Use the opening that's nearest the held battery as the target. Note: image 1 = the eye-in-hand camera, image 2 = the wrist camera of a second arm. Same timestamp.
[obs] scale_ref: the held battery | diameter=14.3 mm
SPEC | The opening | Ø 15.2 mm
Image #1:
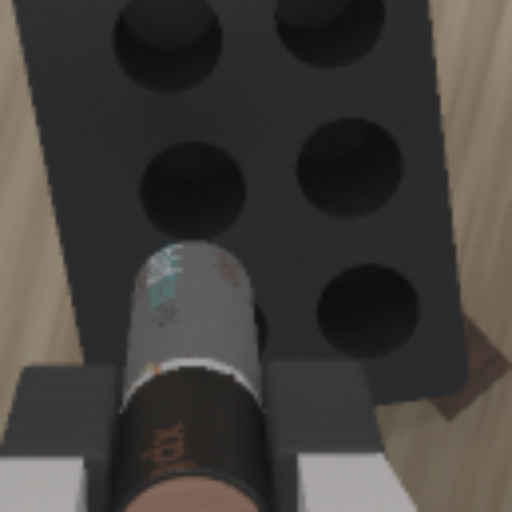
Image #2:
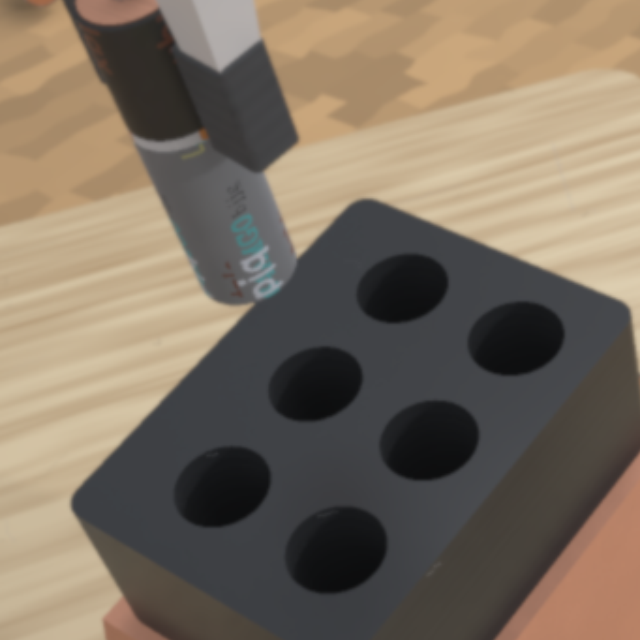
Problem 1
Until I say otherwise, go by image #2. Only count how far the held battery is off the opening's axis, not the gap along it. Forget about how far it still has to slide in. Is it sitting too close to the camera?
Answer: Yes
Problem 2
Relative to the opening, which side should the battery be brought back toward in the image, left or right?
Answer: Right
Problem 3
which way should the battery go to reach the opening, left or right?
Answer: right
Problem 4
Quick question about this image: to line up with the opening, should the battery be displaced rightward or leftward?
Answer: It should be displaced rightward.
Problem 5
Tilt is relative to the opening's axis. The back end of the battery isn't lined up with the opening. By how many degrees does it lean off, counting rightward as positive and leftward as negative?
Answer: -1.6°
